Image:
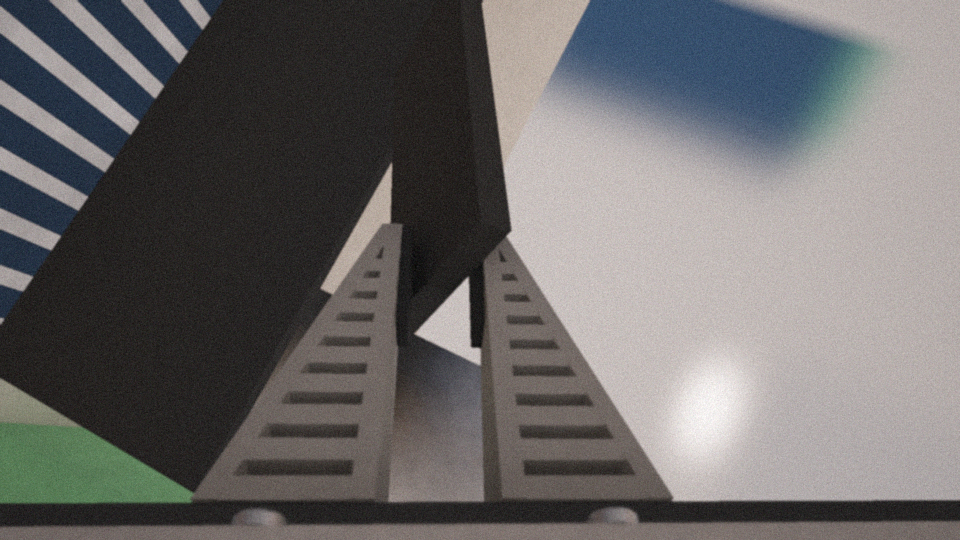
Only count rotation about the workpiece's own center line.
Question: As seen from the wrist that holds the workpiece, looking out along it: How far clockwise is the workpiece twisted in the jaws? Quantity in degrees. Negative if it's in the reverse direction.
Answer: +27.6
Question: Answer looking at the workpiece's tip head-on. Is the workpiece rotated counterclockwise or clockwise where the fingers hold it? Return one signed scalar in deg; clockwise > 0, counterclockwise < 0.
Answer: -27.6
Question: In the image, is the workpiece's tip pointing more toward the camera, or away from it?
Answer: away
